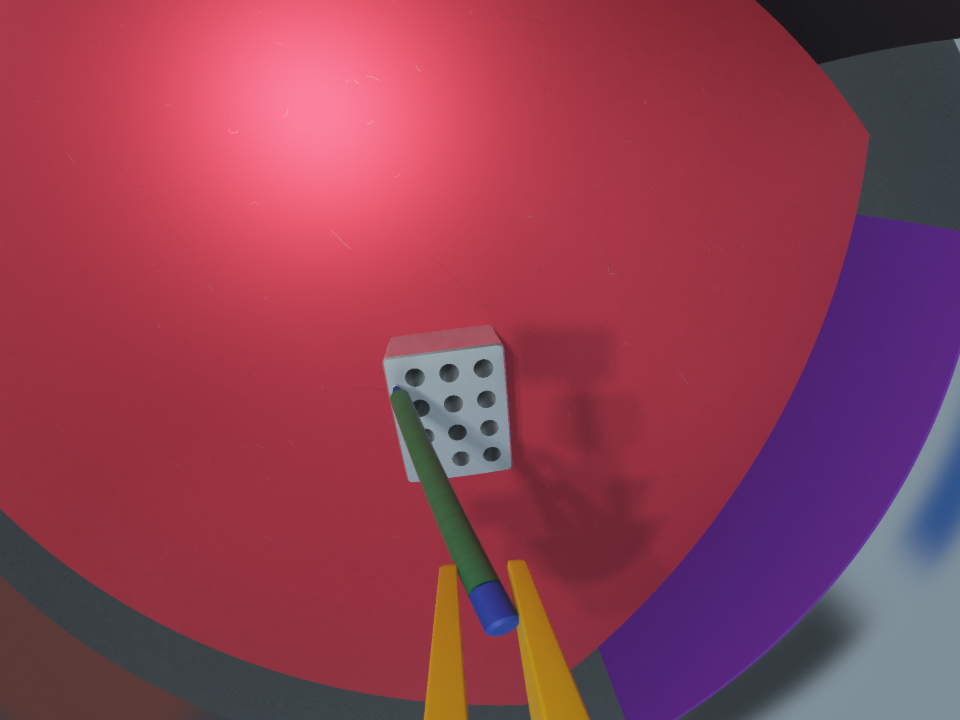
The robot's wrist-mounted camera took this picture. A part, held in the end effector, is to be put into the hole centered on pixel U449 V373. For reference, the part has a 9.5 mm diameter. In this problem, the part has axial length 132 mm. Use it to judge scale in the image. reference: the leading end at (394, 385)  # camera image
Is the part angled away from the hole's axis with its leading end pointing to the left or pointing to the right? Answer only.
left
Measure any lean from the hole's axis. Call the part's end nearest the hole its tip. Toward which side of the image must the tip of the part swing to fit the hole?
Right
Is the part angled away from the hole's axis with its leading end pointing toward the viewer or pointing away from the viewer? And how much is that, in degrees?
4° toward
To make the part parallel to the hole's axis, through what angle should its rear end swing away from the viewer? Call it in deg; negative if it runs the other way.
-4
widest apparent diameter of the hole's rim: 20 px
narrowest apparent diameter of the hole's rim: 18 px
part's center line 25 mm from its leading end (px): (405, 411)
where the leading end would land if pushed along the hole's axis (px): (395, 384)
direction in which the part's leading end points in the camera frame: [-0.35, -0.38, 0.86]
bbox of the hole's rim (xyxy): [439, 363, 459, 382]
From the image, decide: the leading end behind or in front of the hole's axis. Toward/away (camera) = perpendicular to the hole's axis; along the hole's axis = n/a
behind
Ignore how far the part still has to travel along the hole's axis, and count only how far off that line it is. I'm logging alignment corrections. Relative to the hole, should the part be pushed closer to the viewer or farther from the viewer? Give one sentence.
It should be pushed closer to the viewer.
